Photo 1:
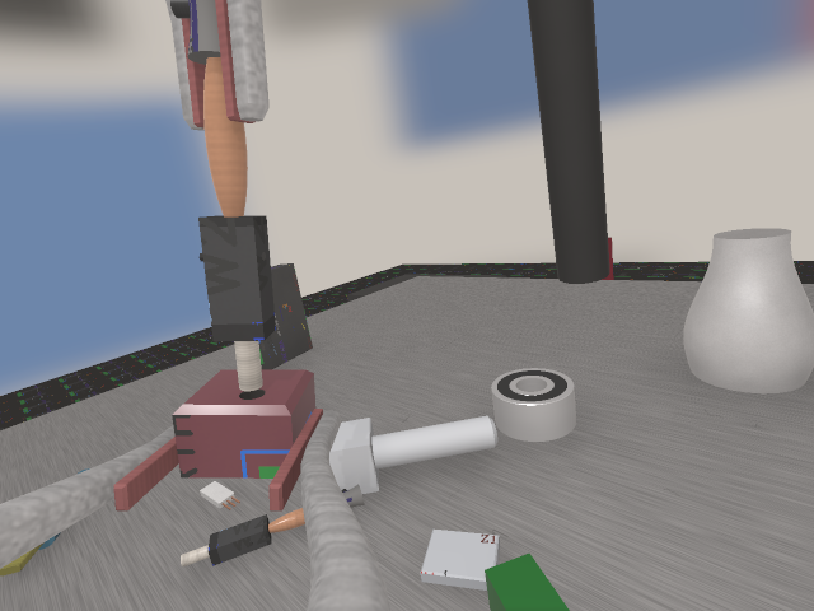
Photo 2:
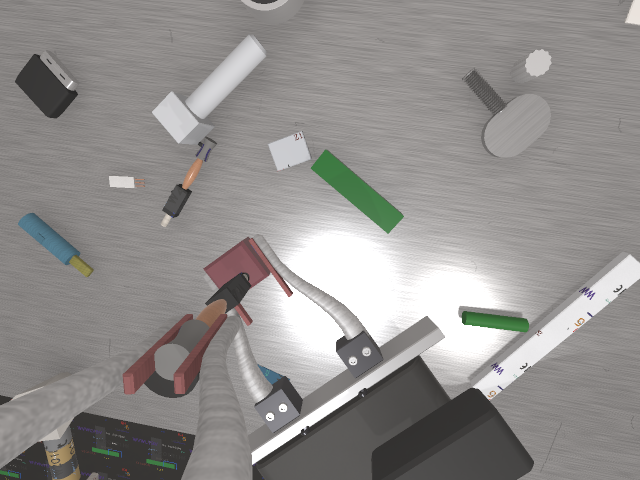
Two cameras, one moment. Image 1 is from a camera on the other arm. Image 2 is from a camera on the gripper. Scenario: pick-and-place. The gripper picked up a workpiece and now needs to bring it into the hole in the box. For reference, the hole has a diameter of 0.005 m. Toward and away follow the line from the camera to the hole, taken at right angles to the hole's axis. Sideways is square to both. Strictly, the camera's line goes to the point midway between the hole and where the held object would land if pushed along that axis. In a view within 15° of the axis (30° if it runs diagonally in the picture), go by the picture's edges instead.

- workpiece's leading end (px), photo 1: (251,386)
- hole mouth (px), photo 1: (252,394)
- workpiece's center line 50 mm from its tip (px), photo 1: (225,136)
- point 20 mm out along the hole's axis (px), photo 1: (243,303)
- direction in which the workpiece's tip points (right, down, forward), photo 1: [0.00, 0.97, 0.24]
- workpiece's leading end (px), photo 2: (243,278)
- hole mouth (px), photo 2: (244,277)
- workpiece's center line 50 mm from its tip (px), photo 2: (209,318)
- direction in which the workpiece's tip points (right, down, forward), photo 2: [-0.01, -0.15, 0.99]
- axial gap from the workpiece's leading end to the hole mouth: 2 mm
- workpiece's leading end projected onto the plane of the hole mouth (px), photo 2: (243,277)
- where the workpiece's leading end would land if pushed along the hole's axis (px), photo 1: (251,393)
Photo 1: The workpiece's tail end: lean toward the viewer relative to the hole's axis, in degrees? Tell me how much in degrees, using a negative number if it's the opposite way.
0.1
